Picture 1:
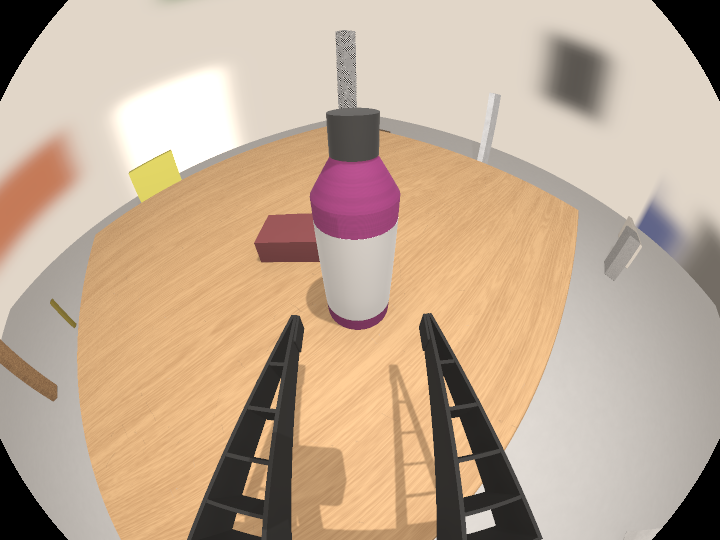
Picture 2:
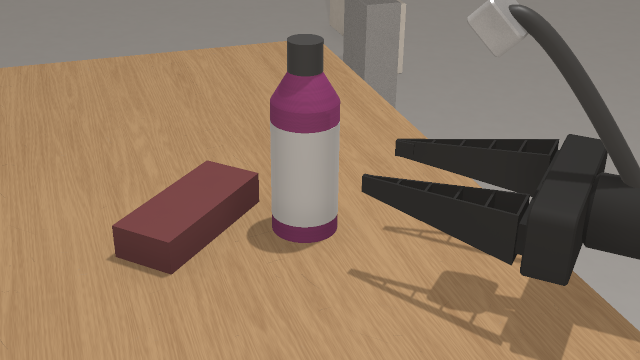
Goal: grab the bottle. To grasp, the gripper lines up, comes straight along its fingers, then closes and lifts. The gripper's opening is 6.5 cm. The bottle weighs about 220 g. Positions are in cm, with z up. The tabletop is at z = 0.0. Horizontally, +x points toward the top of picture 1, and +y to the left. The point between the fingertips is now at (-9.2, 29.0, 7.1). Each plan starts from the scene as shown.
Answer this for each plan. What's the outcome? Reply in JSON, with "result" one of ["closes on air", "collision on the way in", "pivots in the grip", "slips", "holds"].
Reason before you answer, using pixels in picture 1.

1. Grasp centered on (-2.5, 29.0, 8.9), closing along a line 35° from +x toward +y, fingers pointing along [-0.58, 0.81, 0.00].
Open fingertips: (336, 202) and (393, 246)
Their height above the table: 8.9 cm
Way in: clear.
The fingers overlap it by 2.3 cm from their tips.
Width at the pads: 5.3 cm
Once gripped, the pads press on it about 10° from head-on.
Weight: about 220 g
Center of mass: (356, 247)
The pads can hold that.
Answer: {"result": "holds"}

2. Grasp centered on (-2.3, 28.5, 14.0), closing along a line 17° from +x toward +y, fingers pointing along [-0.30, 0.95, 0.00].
Open fingertips: (353, 135) and (392, 168)
Their height above the table: 14.0 cm
Way in: clear.
The fingers overlap it by 0.6 cm from their tips.
They meet a corner or a slope.
That's too steep for friction to hold.
Answer: {"result": "slips"}
